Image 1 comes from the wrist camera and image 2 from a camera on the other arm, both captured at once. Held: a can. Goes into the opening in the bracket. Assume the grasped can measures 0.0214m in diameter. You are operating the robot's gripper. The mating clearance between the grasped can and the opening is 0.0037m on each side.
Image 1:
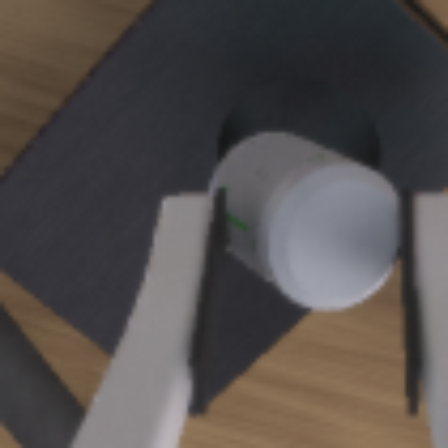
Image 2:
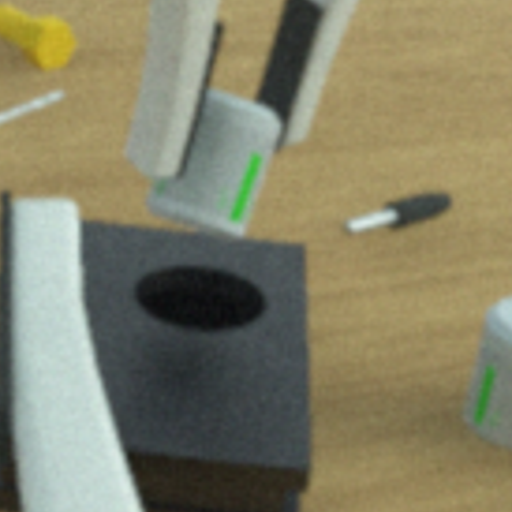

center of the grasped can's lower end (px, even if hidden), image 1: [265, 194]
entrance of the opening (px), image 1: [298, 156]
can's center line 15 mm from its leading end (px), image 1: [305, 218]
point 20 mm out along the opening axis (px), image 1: [292, 204]
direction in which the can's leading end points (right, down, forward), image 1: [-0.46, -0.25, 0.85]
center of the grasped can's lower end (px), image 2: [190, 228]
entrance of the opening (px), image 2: [200, 297]
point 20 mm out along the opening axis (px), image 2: [209, 213]
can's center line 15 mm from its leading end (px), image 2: [214, 159]
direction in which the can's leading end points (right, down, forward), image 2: [-0.33, 0.94, 0.05]
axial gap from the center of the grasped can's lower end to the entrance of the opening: 17 mm
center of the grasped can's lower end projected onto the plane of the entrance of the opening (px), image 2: [182, 301]
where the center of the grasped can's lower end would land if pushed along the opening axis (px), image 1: [273, 153]

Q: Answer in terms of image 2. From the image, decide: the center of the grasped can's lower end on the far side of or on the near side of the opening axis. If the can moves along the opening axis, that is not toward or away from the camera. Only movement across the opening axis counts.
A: near side

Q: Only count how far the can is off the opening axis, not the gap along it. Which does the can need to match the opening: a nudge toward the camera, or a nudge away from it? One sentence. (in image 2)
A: It needs a nudge away from the camera.

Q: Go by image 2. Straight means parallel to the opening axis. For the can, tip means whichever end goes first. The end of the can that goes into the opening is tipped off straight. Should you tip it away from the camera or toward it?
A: away

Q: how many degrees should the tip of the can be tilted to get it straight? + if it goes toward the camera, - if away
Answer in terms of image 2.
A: -26°

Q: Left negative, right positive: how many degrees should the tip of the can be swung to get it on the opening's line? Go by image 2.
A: 14°

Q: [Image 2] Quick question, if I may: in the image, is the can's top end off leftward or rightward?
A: It is off 14° rightward.
